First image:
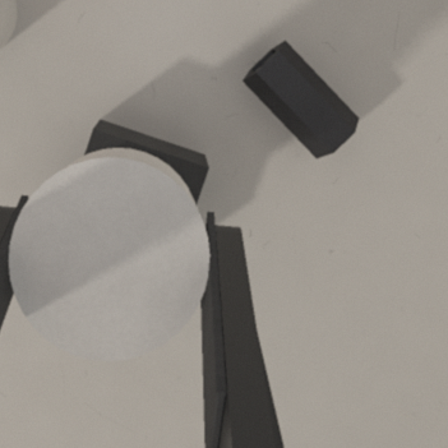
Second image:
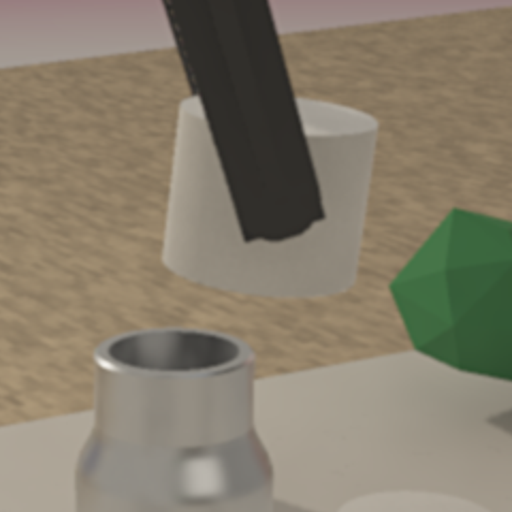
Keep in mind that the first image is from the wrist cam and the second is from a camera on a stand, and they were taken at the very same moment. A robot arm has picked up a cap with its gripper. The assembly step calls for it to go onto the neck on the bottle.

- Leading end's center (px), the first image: (118, 229)
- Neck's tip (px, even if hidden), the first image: (118, 275)
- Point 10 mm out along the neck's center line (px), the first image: (115, 292)
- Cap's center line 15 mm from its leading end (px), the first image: (113, 243)
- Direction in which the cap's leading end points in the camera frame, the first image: [-0.03, 0.07, 1.00]
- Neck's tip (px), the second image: (173, 350)
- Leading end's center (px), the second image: (257, 269)
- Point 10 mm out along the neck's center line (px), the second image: (173, 295)
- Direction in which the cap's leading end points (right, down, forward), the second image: [-0.06, 0.95, 0.31]
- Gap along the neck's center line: 14.2 mm
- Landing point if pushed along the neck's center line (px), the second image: (256, 348)
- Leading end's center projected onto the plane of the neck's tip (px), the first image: (122, 211)
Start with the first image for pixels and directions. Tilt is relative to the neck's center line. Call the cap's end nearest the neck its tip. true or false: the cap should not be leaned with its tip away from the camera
true
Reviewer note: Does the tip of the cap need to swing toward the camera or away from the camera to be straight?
The tip needs to swing 6° toward the camera.
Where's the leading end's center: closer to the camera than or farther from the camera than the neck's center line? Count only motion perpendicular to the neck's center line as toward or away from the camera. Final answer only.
Closer
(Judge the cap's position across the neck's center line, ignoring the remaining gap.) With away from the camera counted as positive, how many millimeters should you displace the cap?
14.3 mm
